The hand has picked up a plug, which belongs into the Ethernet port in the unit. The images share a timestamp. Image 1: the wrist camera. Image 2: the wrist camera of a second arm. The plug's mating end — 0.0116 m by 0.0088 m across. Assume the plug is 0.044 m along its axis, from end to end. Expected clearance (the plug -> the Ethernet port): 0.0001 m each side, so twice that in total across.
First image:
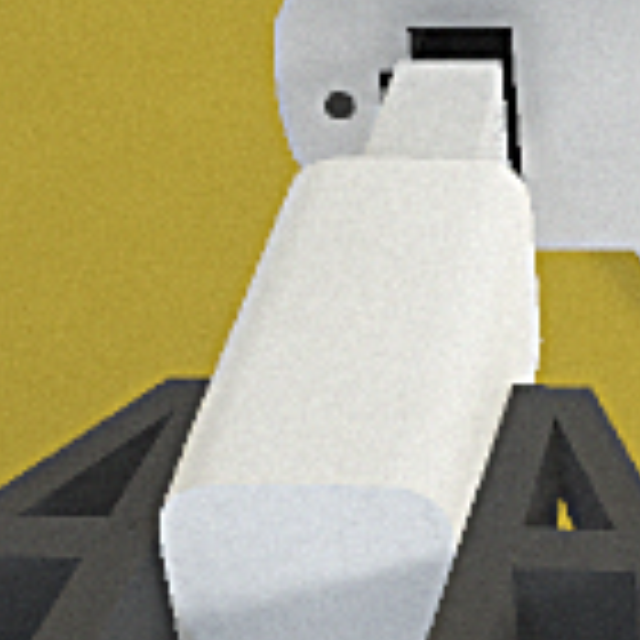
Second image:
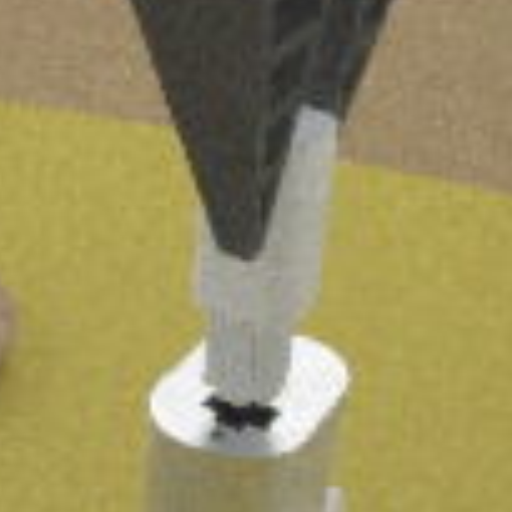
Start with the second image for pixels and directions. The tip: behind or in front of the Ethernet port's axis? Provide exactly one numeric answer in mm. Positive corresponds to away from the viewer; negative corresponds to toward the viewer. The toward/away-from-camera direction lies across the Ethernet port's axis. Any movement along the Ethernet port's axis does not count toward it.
0
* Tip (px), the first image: (456, 137)
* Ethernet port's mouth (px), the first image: (466, 104)
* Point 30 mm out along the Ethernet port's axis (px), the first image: (386, 377)
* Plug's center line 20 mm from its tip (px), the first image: (404, 316)
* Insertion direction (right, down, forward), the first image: [0.00, -0.49, 0.87]
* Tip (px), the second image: (244, 386)
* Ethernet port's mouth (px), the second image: (241, 408)
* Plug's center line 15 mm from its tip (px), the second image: (254, 301)
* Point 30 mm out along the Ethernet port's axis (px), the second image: (260, 236)
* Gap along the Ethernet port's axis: 4 mm
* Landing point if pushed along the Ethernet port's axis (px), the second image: (241, 408)
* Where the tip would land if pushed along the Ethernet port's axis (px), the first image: (466, 105)
